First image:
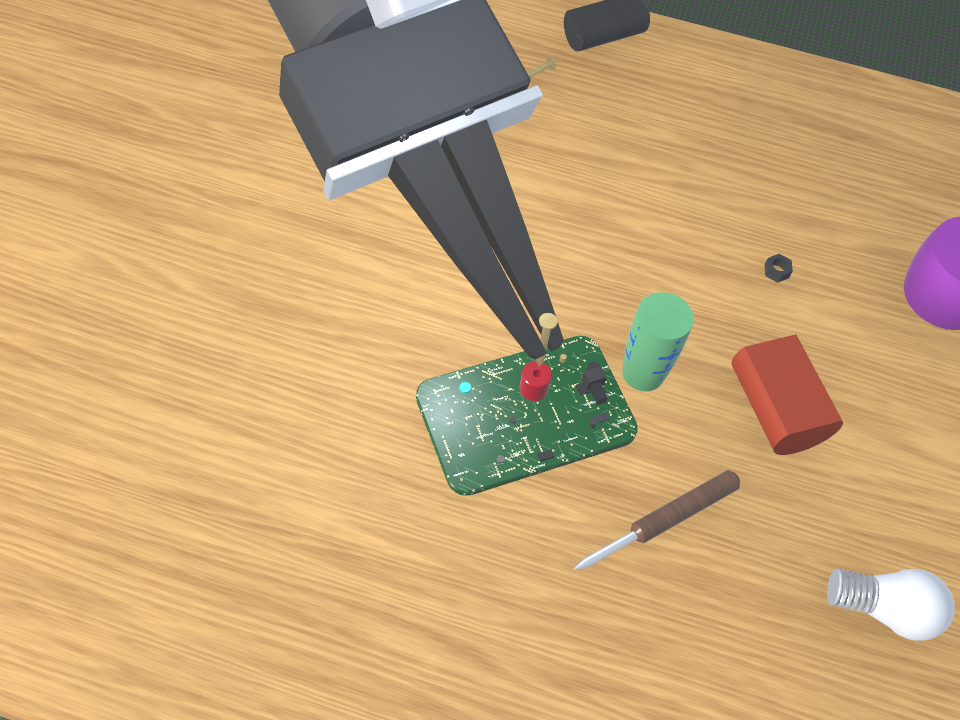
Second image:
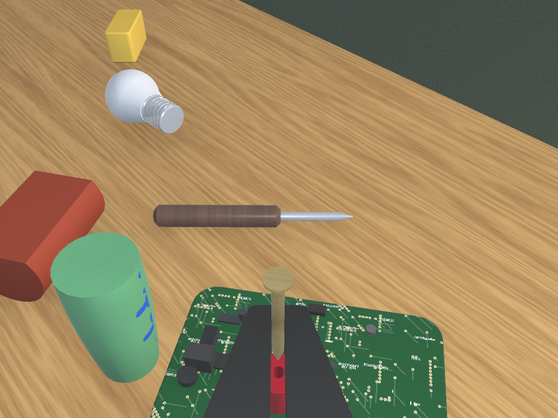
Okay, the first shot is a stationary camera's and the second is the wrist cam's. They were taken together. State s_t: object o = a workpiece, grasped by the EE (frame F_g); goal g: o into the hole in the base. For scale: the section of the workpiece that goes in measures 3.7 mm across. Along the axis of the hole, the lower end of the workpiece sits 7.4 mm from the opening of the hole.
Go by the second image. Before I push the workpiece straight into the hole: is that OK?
Yes. It's lined up and straight, so push it straight in.
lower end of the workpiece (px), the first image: (539, 365)
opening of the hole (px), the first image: (537, 373)
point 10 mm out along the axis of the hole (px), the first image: (539, 362)
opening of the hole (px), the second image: (278, 372)
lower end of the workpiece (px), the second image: (277, 359)
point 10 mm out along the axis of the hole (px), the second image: (277, 355)
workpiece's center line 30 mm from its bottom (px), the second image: (277, 300)
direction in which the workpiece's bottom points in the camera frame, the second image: [0.00, 0.73, 0.68]
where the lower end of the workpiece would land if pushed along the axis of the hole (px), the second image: (278, 371)
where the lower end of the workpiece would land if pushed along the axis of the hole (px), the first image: (537, 373)
